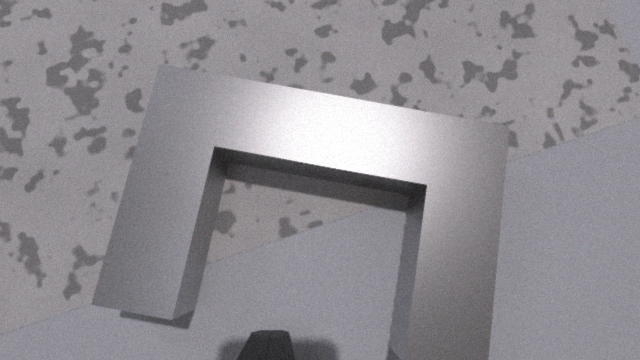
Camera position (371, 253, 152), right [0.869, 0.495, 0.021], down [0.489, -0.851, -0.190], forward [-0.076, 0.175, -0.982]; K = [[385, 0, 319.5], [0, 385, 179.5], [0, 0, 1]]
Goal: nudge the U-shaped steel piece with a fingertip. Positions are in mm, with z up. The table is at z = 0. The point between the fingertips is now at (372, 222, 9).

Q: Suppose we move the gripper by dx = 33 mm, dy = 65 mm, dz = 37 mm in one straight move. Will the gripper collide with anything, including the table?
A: No.

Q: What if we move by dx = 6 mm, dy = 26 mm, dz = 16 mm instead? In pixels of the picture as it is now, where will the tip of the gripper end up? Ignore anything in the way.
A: (323, 278)

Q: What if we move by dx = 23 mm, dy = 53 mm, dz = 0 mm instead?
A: (398, 235)
